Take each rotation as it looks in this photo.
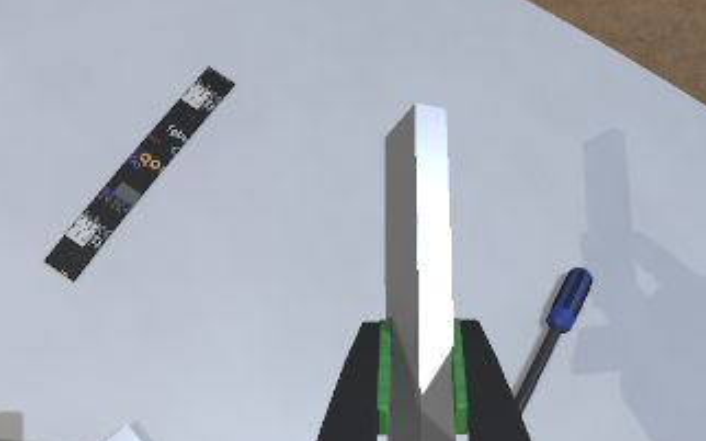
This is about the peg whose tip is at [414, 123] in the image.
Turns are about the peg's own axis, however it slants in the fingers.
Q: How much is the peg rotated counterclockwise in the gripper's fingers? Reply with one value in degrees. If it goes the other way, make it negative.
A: -23
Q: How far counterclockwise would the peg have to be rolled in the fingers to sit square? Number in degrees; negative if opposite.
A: 23
